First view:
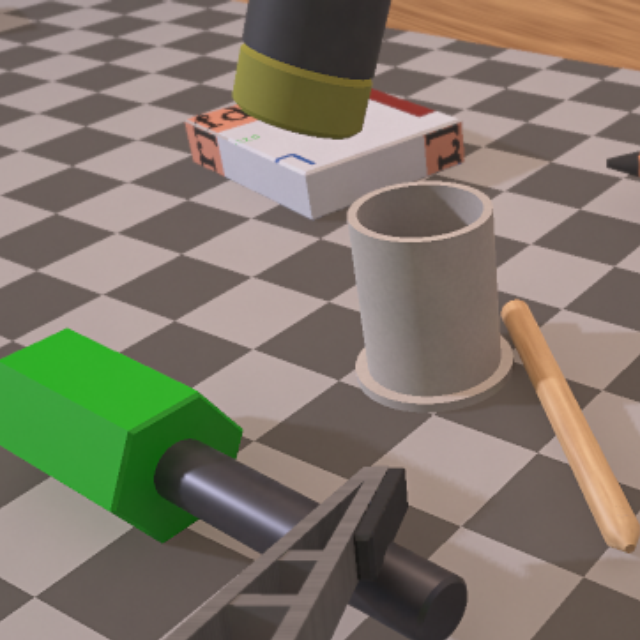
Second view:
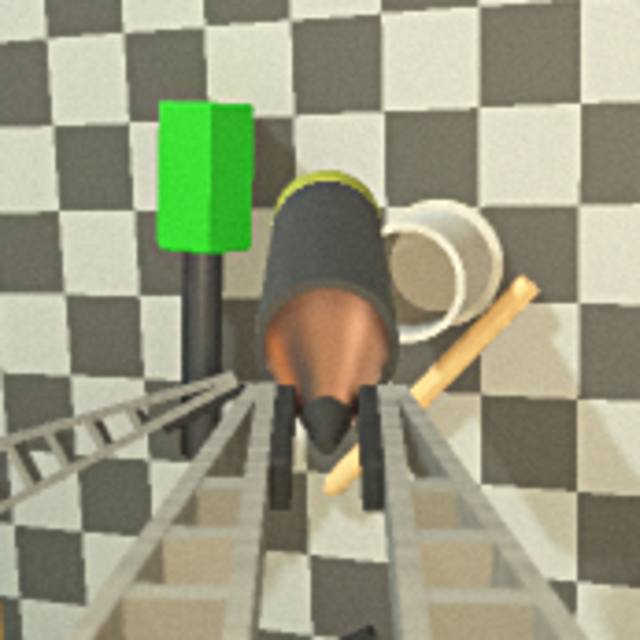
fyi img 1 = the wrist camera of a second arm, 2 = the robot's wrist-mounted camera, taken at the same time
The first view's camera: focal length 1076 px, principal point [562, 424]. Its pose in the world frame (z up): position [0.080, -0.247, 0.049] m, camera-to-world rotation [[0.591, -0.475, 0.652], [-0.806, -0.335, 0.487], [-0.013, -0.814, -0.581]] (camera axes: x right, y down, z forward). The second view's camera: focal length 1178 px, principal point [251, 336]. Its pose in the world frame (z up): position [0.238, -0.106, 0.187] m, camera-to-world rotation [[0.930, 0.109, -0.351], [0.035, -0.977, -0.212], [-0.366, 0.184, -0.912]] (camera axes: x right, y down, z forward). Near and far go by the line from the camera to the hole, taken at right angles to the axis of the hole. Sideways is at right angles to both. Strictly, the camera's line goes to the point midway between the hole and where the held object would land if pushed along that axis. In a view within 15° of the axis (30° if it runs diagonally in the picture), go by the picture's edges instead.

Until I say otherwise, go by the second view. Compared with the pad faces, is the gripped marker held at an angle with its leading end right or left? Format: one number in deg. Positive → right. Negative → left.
0
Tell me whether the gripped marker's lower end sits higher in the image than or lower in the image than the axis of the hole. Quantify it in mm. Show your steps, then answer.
Leading end at [326, 220], hole at [405, 282]
Gap along the axis ≈ 14.8 mm
Pushed straight in, it lands at [351, 212]
Its miss has a component of 85.4 px up in the image
Scale that way ≈ 5.52 px/mm
Offset = 85.4 / 5.52 = 15.5 mm
Final answer: 15.5 mm higher
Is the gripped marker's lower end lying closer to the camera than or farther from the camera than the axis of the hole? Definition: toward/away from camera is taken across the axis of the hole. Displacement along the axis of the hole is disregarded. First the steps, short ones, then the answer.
The second view: leading end at [326, 220], hole at [405, 282]
The first view: leading end at [297, 118], hole at [420, 210]
Let g be the gap along the axis, d the offset away from the second view's camera, and s the offset downward in the second view
s ≈ -15.5 mm
In the second view it looks 6.1 mm out along the axis: 0.28 g + 0.95 d + 0.12 s = 6.1
In the first view it looks 13.8 mm out along the axis: 0.91 g - 0.39 d - 0.12 s = 13.8
Solving: g = 14.8 mm, d = 4.0 mm
Final answer: Farther
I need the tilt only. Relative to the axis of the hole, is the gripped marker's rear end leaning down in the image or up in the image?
Down
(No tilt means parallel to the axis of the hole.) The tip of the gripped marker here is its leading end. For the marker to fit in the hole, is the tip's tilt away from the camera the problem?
Yes
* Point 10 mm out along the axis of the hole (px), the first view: [414, 145]
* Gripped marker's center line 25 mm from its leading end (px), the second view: [326, 265]
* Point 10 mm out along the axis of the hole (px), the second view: [390, 291]
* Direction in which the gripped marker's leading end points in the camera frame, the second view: [0.06, -0.36, 0.93]
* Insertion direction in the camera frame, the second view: [0.37, -0.18, 0.91]
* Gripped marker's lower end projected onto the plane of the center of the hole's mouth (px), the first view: [312, 215]
